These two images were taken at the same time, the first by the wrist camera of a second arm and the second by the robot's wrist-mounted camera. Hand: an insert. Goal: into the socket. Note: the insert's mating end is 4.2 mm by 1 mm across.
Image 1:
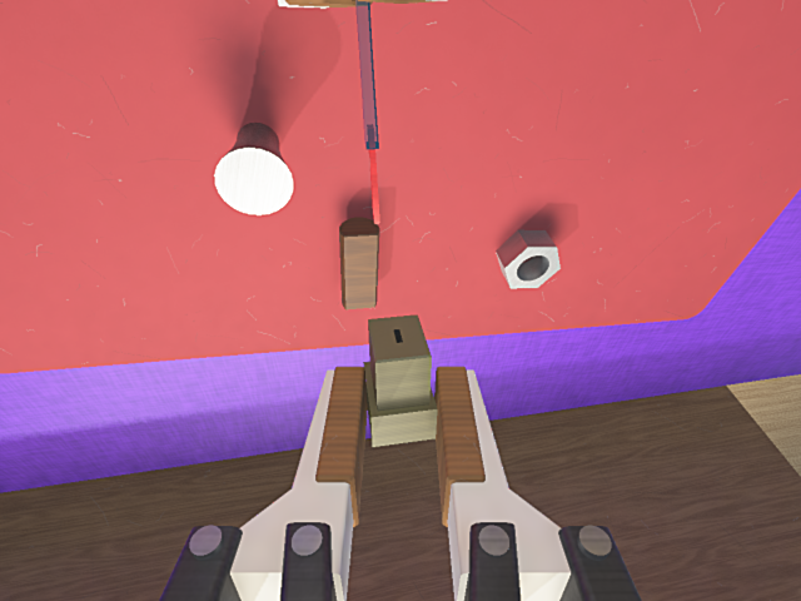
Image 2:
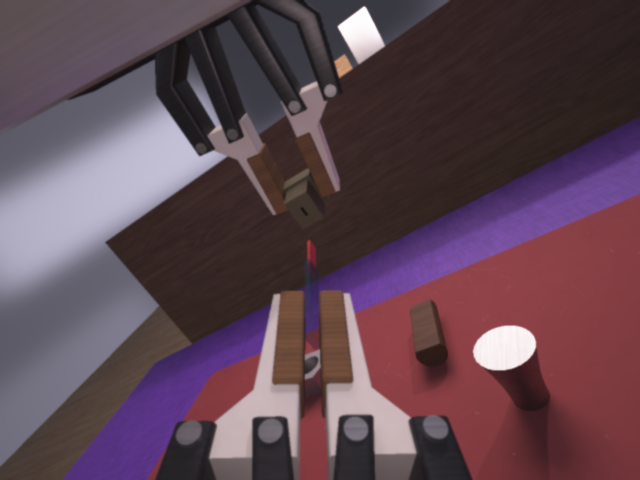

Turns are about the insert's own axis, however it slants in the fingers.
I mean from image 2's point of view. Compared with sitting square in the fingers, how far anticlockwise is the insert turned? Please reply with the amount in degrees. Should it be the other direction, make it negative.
+30
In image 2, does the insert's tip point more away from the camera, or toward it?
Away
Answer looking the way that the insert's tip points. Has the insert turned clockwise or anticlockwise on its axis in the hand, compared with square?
Anticlockwise
